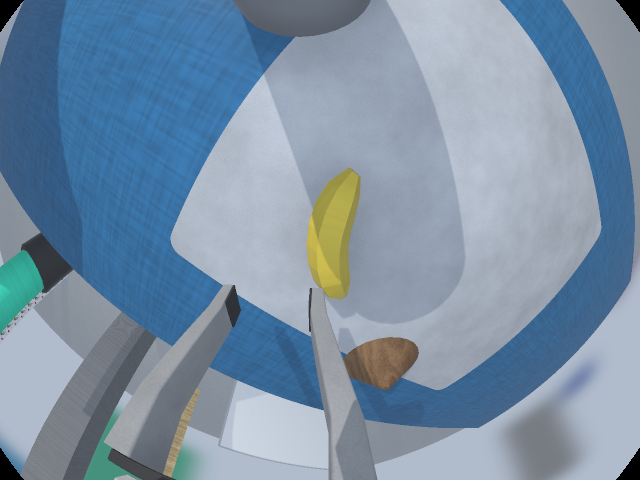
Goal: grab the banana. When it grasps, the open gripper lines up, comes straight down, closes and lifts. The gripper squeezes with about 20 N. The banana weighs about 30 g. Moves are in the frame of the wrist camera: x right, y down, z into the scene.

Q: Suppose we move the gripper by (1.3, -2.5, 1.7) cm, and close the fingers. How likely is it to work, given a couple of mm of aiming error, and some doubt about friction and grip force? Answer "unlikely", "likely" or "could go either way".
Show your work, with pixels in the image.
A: Open fingertips: (262, 257) and (330, 258)
Their height above the table: 0.7 cm
Way in: a finger hits the banana at (331, 256).
Answer: unlikely

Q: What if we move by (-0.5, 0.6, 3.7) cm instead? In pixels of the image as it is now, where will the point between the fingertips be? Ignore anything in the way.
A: (276, 295)

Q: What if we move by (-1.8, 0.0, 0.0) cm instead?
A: (245, 298)
